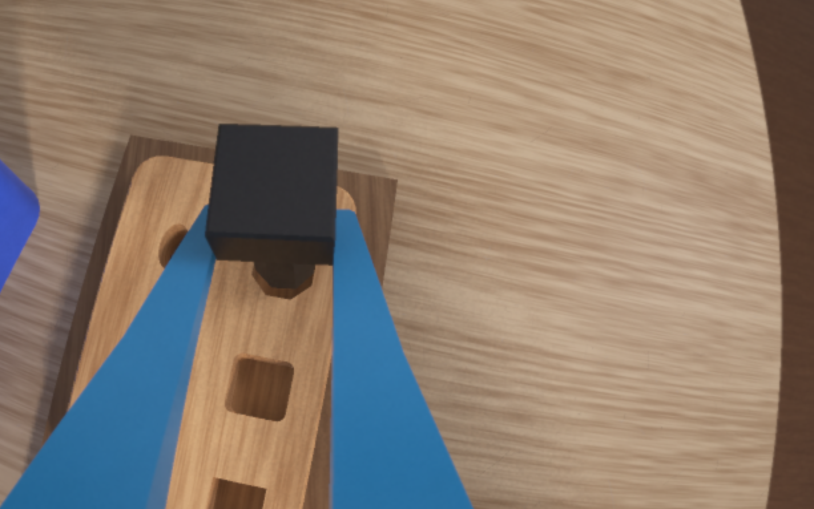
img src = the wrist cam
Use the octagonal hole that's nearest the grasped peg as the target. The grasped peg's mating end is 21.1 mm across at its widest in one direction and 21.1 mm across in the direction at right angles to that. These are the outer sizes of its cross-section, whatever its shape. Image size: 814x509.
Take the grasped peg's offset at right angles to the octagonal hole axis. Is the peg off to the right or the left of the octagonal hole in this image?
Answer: The right
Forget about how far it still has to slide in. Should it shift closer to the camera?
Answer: Yes
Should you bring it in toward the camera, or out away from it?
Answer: In toward the camera
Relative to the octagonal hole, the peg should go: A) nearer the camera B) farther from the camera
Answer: A
